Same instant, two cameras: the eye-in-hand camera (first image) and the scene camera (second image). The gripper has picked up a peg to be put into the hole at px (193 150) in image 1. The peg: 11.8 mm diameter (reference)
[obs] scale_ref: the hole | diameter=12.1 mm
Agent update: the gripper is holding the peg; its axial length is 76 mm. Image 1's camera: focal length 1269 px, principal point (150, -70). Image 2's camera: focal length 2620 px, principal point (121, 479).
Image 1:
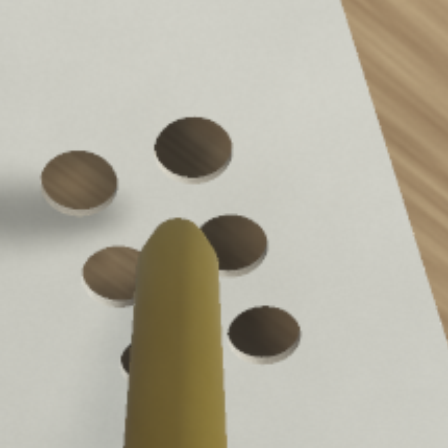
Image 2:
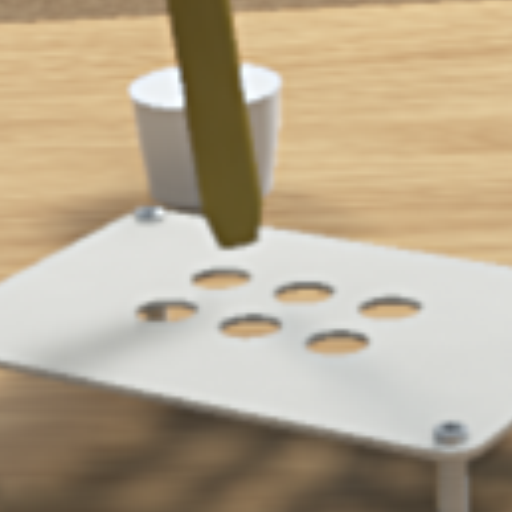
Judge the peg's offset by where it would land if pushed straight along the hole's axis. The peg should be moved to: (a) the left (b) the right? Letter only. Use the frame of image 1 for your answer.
b
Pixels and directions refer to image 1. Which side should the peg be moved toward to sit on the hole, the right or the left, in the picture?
right
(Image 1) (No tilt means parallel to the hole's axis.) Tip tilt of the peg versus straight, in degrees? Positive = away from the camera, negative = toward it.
+8°
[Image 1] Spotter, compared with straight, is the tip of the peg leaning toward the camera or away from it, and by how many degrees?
Away from the camera, 8°
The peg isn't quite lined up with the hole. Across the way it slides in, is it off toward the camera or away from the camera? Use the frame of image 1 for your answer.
away
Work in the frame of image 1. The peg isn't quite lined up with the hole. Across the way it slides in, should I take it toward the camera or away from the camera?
toward
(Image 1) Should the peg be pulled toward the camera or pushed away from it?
pulled
